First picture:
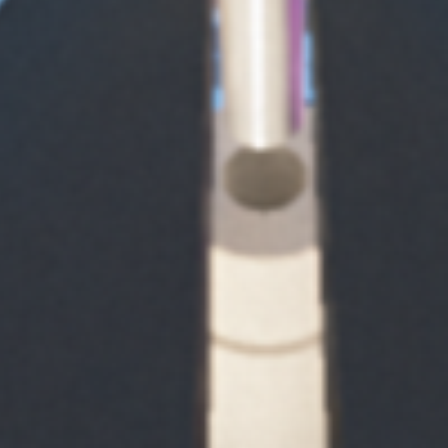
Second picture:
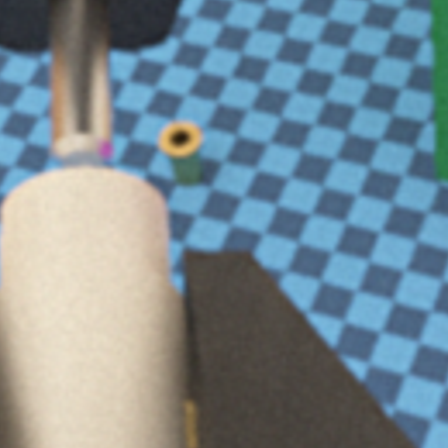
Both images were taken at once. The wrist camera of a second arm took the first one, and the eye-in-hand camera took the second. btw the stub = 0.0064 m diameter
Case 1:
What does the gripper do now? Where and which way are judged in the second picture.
It's lined up and straight, so guide it straight on.
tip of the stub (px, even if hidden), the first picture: [263, 124]
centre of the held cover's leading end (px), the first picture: [264, 176]
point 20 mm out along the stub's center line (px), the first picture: [265, 285]
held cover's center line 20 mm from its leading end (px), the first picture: [267, 325]
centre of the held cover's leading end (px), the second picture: [83, 213]
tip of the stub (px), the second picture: [82, 162]
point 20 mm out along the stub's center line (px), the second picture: [86, 339]
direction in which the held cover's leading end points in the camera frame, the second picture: [0.00, -0.81, 0.59]
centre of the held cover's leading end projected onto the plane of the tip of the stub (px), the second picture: [82, 162]
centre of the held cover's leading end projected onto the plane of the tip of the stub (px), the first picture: [263, 124]
